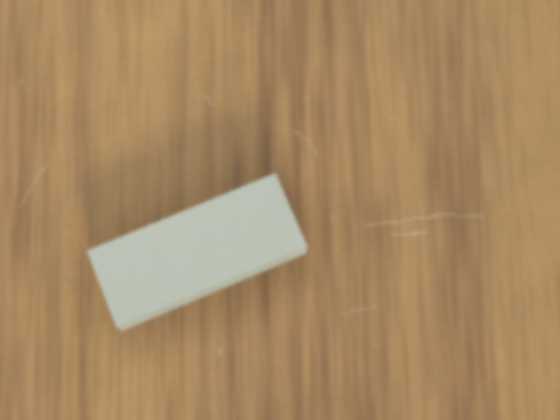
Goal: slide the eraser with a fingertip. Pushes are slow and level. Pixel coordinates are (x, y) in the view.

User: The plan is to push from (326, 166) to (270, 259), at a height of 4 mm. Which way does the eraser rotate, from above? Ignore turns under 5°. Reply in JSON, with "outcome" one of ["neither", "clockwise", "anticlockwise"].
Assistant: {"outcome": "clockwise"}
